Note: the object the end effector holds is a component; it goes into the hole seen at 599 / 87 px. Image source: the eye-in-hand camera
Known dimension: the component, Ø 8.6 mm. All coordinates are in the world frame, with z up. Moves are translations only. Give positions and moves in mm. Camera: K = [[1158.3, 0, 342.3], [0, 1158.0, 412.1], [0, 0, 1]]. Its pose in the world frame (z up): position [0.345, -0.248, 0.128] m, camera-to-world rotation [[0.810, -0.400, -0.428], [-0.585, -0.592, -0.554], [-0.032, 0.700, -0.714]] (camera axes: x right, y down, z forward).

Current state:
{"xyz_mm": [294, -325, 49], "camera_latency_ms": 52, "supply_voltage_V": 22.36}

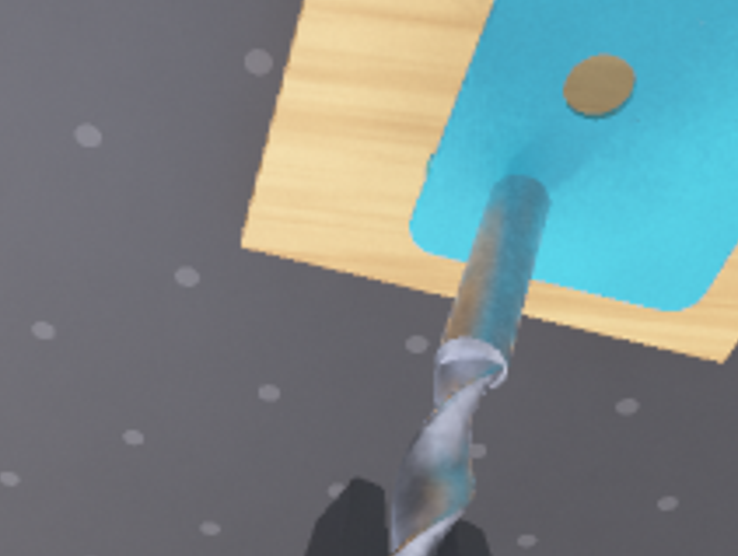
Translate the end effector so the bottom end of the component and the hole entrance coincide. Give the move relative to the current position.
[16, 7, -3]

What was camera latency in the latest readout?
52 ms
